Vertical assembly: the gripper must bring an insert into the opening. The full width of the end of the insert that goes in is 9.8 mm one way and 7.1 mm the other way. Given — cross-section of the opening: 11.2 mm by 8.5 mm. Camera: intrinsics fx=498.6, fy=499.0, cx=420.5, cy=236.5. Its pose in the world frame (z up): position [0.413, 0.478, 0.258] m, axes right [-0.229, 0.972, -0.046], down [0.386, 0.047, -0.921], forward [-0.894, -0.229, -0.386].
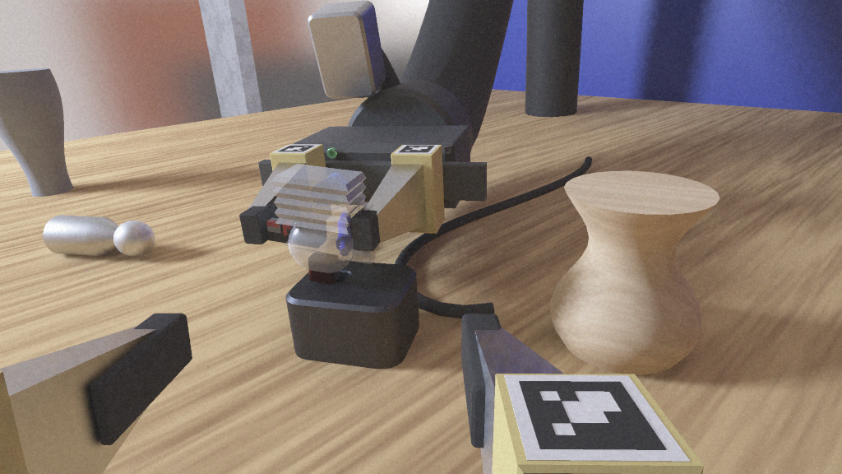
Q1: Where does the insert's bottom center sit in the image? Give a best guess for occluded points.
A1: [324, 278]
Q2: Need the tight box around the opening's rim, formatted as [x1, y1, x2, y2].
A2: [317, 269, 350, 281]
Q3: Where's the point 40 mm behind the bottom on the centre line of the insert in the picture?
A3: [320, 173]
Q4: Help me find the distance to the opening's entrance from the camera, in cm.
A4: 19.0 cm
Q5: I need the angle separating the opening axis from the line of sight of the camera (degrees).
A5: 63.8 degrees
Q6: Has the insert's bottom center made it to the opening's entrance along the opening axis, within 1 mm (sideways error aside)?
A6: yes
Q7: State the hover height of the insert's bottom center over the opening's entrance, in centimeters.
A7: 0.1 cm
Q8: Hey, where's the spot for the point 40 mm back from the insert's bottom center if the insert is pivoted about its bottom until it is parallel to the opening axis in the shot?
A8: [309, 173]
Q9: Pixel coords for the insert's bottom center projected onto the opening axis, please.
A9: [333, 274]
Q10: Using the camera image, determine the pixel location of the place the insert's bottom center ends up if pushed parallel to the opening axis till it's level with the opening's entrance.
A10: [324, 280]
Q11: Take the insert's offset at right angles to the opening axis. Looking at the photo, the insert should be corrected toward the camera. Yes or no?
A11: No
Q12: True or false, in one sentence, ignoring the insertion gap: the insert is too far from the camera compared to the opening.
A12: False, it is not too far from the camera.
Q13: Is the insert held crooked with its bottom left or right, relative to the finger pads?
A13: left
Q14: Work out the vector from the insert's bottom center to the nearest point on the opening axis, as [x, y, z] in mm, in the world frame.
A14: [-3.9, 2.2, 0.0]
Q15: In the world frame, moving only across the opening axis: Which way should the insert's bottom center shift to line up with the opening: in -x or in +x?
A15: -x
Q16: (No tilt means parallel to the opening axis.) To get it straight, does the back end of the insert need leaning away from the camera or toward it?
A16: Away from the camera
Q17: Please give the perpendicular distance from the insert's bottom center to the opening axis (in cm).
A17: 0.5 cm
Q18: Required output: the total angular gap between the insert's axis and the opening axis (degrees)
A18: 5.5 degrees
